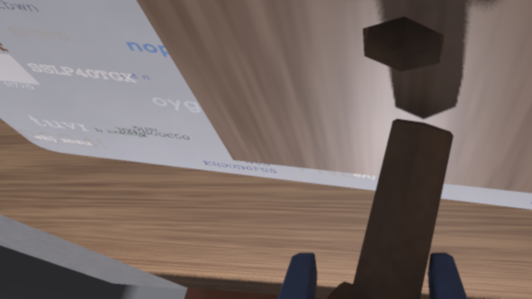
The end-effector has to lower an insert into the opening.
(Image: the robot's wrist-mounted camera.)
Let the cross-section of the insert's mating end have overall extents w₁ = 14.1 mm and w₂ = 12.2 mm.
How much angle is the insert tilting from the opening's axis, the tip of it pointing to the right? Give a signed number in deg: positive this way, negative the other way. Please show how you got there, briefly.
Tip at (423, 127)
30 mm back along its center line: (388, 283)
If it were straight, that would be at (412, 287)
The difference has a component of 24.5 px to the left
At about 5.69 px/mm, that's 24.5 / 5.69 = 4.3 mm
Its tail end leans asin(4.3 / 30) = 8° that way, so its tip points to the right
So: +8
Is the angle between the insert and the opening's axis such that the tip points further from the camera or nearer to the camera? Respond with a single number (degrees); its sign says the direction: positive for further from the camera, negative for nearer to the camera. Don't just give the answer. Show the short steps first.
If it were straight, the insert would be seen about 62° from end-on
It's seen about 81° from end-on
Its tail end leans 81 - 62 = 19° further from the camera, so its tip points nearer to the camera
So: -19
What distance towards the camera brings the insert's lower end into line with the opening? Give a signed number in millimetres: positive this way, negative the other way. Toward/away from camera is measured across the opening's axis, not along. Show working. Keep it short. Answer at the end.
Tip at (423, 127), opening at (402, 46)
Gap along the axis ≈ 3.7 mm
Pushed straight in, it lands at (424, 111)
Its miss has a component of 62.5 px further from the camera
Scale that way ≈ 2.87 px/mm
Offset = 62.5 / 2.87 = 21.8 mm
So: +21.8
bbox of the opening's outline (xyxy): [362, 17, 444, 70]
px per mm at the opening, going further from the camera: 3.5
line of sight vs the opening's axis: 53 degrees
